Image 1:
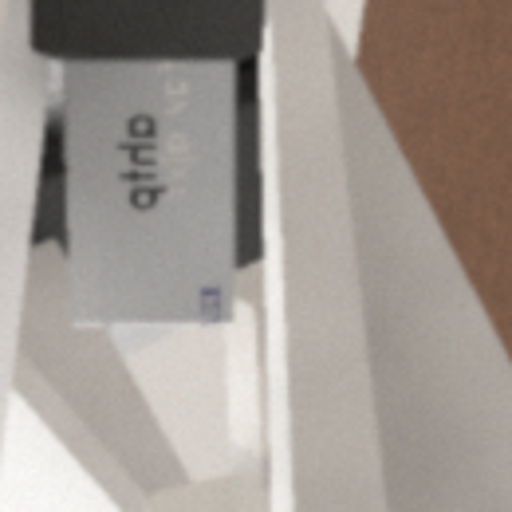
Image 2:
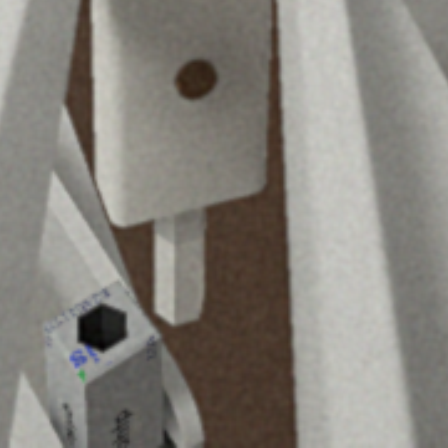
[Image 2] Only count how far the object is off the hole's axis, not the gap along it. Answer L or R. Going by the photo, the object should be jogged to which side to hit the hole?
L
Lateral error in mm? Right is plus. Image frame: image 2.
7.9 mm
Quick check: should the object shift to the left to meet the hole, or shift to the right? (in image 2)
It should shift to the left.
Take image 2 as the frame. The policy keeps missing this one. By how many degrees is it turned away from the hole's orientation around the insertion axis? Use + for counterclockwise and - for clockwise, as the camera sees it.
-16°
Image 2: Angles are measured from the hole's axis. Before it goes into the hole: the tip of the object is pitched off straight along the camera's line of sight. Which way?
Toward the lens
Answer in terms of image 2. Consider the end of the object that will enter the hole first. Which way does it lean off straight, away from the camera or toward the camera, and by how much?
Toward the camera, 3°
